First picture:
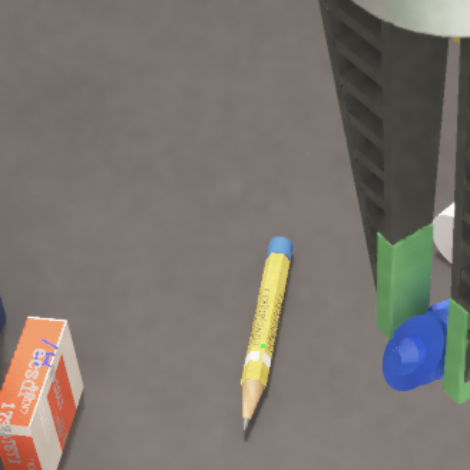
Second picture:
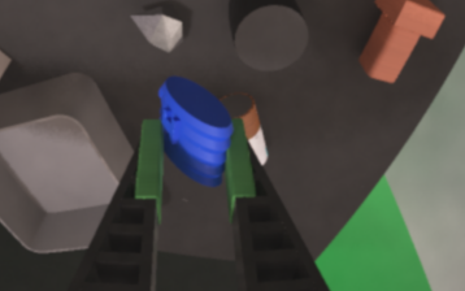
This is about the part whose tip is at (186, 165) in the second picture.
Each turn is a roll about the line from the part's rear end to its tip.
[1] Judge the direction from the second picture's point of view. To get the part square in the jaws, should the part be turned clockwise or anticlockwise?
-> Clockwise

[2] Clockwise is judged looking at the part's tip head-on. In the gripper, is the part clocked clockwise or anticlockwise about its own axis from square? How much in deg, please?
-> Clockwise, 27 deg

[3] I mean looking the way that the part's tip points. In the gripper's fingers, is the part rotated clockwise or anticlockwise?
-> Anticlockwise

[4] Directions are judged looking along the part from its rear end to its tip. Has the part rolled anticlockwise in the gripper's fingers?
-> Yes
